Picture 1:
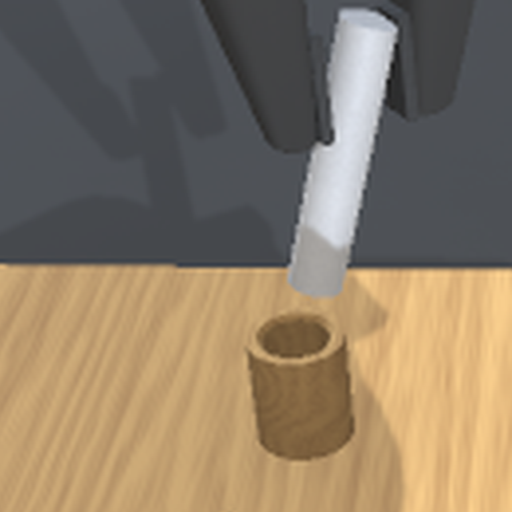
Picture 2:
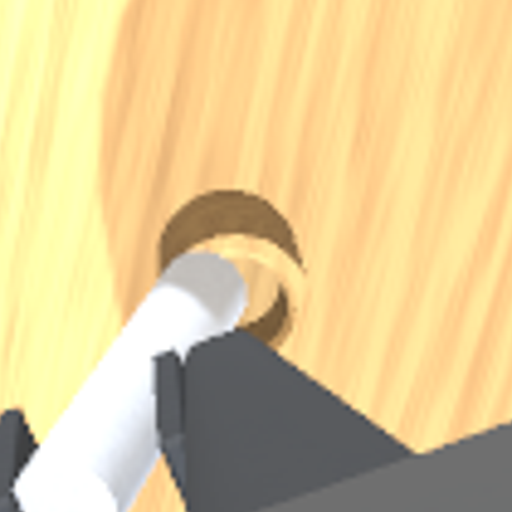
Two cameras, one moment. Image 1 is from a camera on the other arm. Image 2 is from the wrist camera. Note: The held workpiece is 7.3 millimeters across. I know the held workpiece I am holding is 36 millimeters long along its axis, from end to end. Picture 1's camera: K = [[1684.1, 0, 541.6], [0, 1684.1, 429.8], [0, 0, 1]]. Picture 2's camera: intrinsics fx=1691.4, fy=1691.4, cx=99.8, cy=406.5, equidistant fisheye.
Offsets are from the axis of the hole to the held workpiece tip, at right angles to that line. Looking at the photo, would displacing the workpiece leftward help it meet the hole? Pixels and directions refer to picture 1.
Yes
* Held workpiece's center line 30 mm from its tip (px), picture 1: (358, 70)
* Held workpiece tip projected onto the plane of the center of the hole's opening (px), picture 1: (321, 354)
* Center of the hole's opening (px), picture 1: (295, 335)
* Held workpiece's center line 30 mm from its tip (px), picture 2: (94, 462)
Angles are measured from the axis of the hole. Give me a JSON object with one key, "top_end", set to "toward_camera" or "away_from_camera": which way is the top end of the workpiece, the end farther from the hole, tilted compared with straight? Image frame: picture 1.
{"top_end": "away_from_camera"}
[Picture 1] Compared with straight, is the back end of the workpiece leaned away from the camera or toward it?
Away from the camera
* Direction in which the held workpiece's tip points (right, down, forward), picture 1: [-0.25, 0.85, 0.47]
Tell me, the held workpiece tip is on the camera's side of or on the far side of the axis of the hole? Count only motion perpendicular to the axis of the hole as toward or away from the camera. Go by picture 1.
Camera's side
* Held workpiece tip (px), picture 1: (314, 284)
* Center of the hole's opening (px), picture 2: (235, 309)
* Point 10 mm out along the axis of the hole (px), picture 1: (288, 274)
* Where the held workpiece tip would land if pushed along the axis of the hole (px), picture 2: (200, 253)
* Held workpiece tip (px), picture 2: (204, 291)
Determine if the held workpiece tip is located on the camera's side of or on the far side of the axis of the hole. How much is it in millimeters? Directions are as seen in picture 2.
Camera's side, 5.6 mm
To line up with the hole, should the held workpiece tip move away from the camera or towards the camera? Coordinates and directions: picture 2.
Away
